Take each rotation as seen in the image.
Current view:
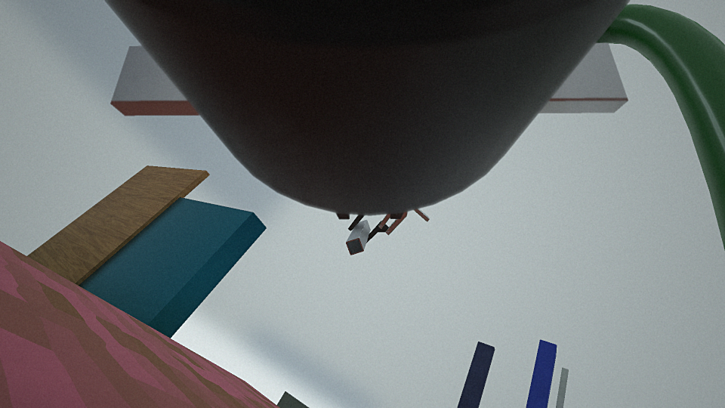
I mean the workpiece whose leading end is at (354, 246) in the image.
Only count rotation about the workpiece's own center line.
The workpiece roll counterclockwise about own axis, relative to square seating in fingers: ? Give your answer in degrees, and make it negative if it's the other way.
-30
